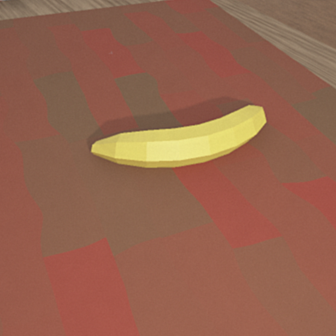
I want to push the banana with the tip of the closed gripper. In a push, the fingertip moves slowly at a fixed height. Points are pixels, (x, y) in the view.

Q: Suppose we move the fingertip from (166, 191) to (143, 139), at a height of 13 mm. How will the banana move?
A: It slides, and turns clockwise by about 20° (seen from above).
